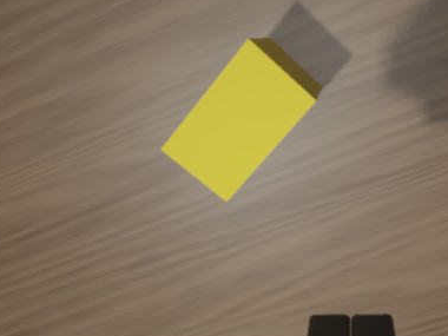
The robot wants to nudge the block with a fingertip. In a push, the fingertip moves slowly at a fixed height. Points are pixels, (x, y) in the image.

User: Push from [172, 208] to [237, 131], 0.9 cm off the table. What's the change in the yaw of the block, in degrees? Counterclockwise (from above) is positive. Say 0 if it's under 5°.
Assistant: 0
